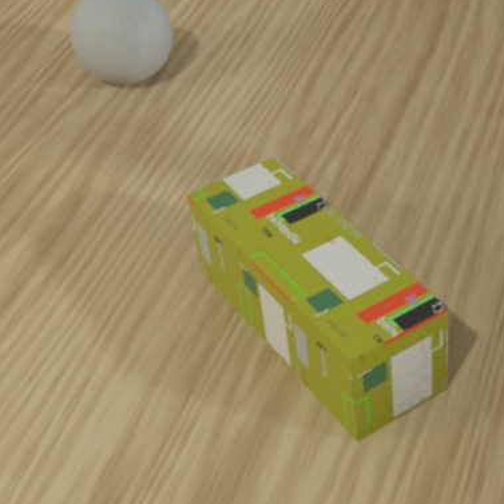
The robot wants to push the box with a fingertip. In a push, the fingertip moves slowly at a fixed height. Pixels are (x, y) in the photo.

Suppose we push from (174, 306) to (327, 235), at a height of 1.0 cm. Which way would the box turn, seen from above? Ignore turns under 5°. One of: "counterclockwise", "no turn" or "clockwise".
clockwise

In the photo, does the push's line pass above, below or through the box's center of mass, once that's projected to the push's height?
Above it

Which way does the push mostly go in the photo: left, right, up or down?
right
